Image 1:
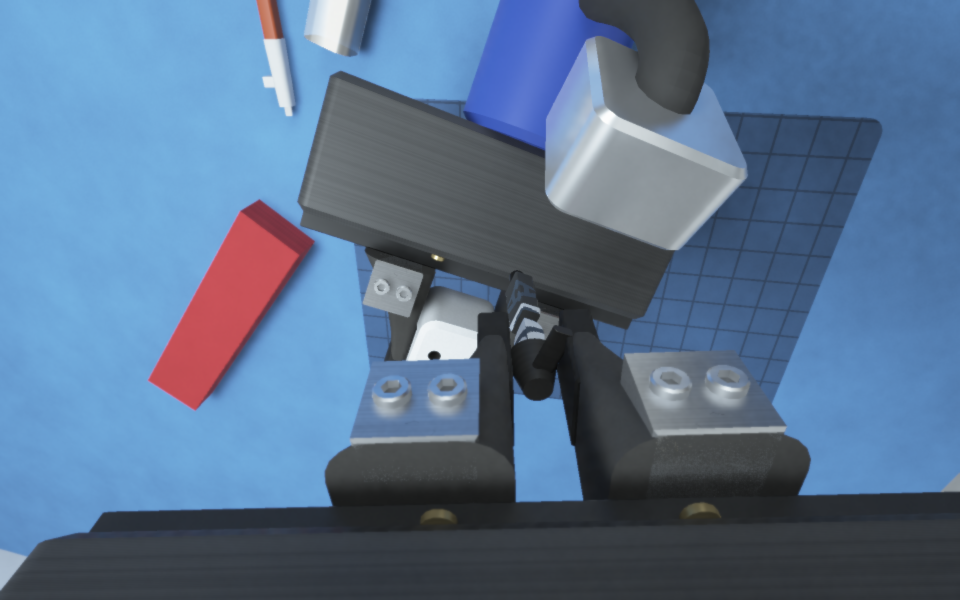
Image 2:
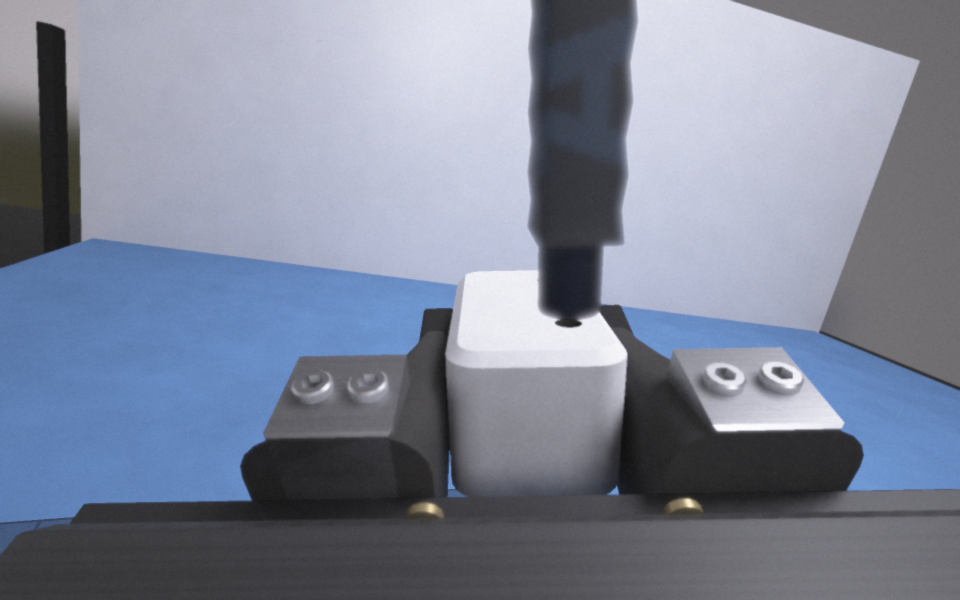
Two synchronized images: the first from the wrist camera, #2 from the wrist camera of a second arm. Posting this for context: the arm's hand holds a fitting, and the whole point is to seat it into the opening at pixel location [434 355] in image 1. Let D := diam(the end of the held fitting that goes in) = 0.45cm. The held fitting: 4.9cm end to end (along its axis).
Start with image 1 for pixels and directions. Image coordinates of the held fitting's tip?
(516, 276)
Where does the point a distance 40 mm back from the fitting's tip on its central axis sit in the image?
(533, 362)
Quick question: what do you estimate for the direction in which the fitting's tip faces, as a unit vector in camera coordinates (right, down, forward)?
[-0.03, -0.54, 0.84]
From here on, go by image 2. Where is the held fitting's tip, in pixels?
(568, 309)
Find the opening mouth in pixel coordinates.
(568, 323)
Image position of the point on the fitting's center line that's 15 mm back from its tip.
(575, 89)
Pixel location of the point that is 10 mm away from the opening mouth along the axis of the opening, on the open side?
(570, 270)
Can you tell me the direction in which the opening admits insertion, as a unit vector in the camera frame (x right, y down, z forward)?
[0.02, 0.96, 0.29]
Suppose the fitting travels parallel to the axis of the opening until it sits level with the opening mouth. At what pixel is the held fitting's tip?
(561, 533)
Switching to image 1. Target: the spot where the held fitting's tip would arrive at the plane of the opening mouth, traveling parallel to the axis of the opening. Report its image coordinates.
(511, 246)
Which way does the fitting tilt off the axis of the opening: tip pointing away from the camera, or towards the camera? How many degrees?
0°
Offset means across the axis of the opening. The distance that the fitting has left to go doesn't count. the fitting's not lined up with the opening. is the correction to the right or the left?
to the left
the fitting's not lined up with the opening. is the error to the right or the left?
to the right
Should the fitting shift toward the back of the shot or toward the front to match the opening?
Toward the back
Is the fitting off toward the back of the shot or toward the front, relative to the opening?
Toward the front
